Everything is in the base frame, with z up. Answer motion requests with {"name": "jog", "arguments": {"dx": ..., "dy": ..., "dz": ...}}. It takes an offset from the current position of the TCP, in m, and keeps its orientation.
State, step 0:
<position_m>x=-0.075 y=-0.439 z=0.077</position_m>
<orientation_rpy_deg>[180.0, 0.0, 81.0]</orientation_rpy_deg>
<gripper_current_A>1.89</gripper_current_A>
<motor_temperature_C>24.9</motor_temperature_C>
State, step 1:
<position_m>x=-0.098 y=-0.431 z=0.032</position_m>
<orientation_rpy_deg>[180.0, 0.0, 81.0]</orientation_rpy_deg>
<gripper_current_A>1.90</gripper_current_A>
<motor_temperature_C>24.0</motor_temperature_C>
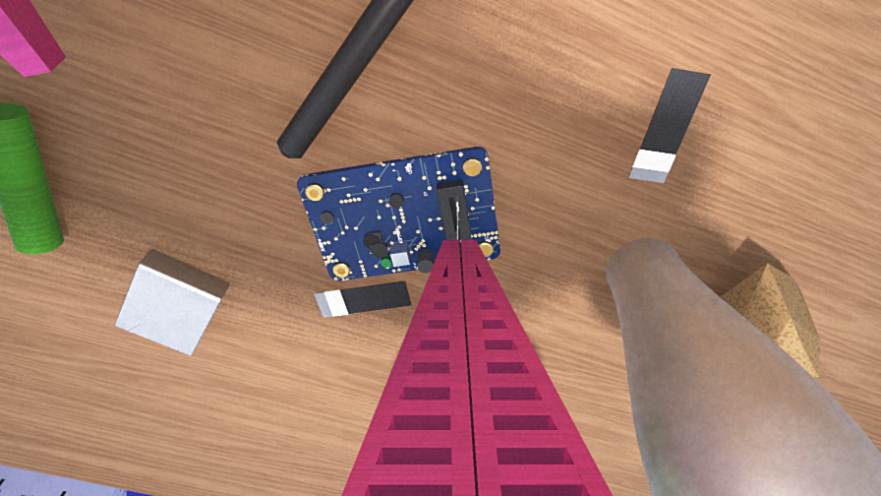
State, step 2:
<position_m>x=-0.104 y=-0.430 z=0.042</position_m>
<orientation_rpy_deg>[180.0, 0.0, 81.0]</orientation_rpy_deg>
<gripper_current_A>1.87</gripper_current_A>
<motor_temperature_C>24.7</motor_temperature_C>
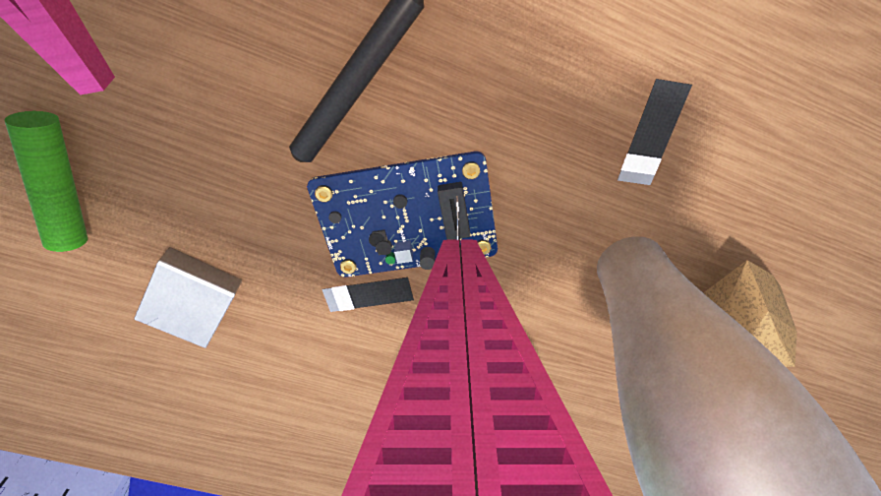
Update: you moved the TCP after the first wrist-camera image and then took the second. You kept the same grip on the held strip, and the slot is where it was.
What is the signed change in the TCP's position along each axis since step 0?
x=-0.029 y=0.009 z=-0.035
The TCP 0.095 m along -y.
{"name": "jog", "arguments": {"dx": 0.000, "dy": -0.095, "dz": 0.000}}
